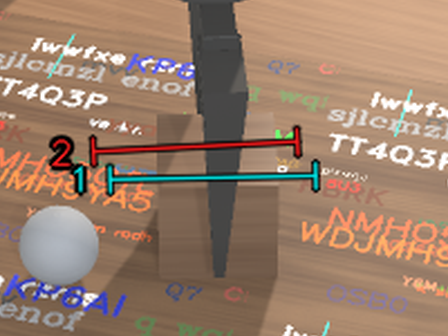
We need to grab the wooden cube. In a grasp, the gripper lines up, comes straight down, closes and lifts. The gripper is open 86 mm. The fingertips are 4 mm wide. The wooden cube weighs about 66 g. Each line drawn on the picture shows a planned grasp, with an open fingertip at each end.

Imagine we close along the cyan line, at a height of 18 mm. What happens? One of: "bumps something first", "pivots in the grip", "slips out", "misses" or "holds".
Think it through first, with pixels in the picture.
Open fingertips: (110, 179) and (315, 175)
Way in: clear.
The fingers overlap it by 30 mm from their tips.
Width at the pads: 47 mm
Once gripped, the pads press on it head-on.
Weight: about 66 g
Center of mass: (216, 195), 19 mm horizontally from the middle of where it's gripped
The pads can hold that.
Answer: holds
